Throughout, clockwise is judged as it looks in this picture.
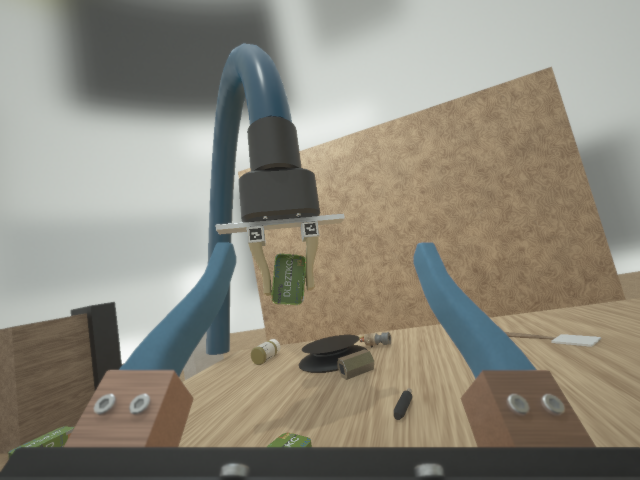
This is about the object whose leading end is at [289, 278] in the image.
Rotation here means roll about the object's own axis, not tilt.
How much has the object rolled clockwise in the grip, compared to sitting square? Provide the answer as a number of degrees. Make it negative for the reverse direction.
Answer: 11
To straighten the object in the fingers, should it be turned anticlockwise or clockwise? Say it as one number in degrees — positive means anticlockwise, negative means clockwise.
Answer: 11
